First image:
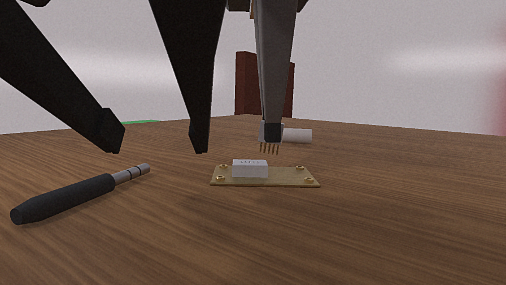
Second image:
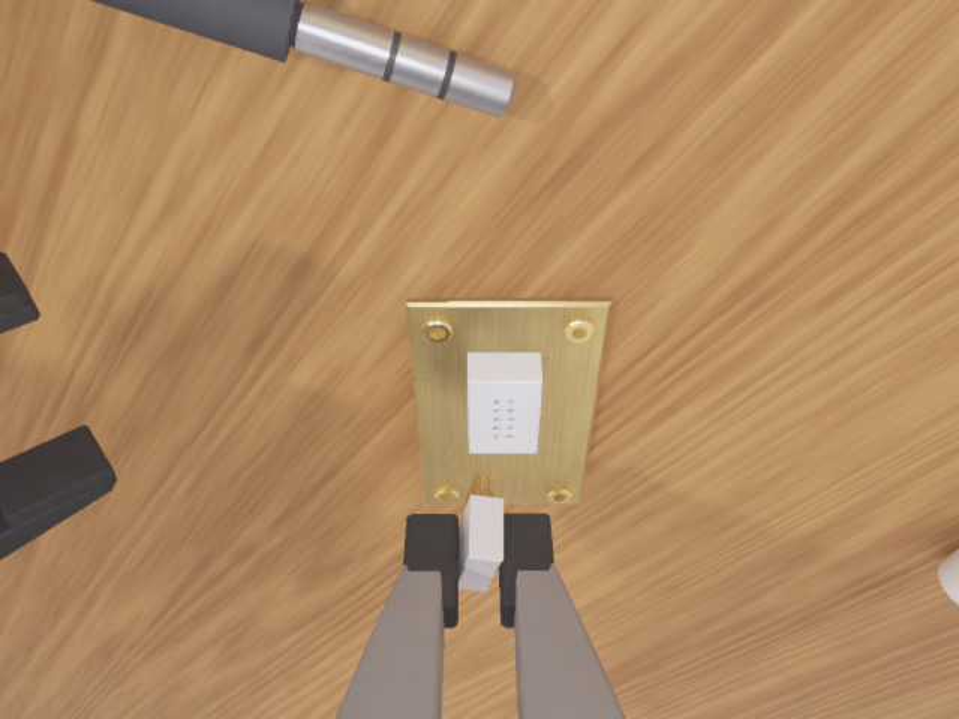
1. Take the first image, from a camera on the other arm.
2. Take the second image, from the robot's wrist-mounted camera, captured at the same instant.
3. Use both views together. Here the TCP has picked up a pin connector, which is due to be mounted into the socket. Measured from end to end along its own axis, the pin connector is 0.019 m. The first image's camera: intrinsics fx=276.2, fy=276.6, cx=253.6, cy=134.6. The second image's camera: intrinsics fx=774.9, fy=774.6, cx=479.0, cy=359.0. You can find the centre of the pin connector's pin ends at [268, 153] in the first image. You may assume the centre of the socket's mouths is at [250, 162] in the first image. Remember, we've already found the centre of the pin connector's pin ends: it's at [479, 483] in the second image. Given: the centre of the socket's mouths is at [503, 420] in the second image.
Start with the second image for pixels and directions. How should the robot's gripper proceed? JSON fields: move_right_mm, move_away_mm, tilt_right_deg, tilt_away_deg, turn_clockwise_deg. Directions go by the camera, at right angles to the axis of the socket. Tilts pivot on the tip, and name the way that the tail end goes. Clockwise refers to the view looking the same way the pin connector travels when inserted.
{"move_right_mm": 4.8, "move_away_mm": -10.6, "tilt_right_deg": 1, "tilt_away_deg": -5, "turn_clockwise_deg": -12}
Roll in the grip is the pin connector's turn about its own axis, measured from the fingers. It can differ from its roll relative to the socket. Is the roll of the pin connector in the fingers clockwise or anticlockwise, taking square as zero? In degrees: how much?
clockwise, 12.3 degrees
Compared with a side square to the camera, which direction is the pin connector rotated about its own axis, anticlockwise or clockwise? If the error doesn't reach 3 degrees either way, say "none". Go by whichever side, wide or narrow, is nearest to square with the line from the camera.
clockwise
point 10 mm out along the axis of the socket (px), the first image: [250, 146]
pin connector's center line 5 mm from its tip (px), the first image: [269, 145]
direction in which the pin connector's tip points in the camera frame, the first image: [-0.12, 0.98, 0.17]
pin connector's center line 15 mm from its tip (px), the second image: [478, 555]
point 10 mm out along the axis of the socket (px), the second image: [505, 462]
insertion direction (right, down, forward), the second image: [0.00, -0.71, 0.70]
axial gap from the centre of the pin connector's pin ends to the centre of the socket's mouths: 0.69 cm
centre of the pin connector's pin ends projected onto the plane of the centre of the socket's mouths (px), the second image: [479, 454]
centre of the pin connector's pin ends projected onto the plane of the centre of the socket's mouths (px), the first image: [267, 164]
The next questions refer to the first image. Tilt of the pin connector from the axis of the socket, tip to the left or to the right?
left
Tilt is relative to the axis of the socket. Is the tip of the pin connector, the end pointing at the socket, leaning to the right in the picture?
No
